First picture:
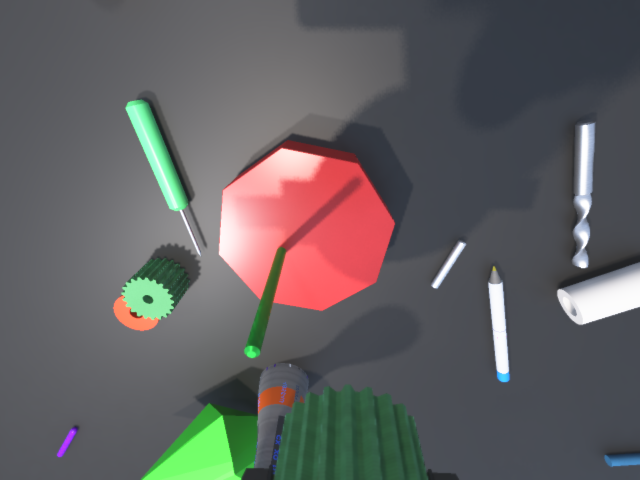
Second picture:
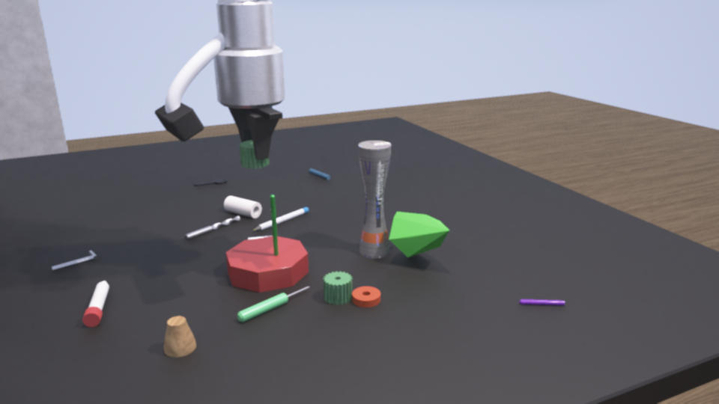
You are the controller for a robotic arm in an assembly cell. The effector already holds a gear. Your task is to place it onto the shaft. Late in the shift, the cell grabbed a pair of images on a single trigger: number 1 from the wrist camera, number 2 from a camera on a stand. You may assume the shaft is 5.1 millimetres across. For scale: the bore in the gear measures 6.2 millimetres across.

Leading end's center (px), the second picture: (255, 163)
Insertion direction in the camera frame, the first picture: [0.03, -0.43, 0.90]
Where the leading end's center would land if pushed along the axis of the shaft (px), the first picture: (343, 342)
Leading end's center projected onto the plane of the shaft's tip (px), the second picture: (257, 188)
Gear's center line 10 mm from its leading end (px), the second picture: (254, 155)

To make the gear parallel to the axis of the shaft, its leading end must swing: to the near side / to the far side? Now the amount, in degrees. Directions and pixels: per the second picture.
Near side, 3°
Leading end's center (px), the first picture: (349, 432)

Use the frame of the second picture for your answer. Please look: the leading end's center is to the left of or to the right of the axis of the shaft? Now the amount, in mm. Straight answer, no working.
Left, 16 mm
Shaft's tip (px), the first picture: (251, 354)

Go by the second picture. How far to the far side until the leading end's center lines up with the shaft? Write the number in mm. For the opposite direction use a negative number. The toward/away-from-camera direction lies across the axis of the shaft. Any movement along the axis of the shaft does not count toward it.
-25
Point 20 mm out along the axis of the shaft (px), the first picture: (234, 413)
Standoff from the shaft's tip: 28 mm
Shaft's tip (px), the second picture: (272, 195)
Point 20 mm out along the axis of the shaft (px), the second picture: (271, 177)

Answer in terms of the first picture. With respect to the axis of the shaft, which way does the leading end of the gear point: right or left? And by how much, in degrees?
Right, 2°

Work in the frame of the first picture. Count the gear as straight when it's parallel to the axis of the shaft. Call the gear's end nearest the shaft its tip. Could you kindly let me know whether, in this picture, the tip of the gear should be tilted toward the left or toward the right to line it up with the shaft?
The tip should be tilted toward the left.
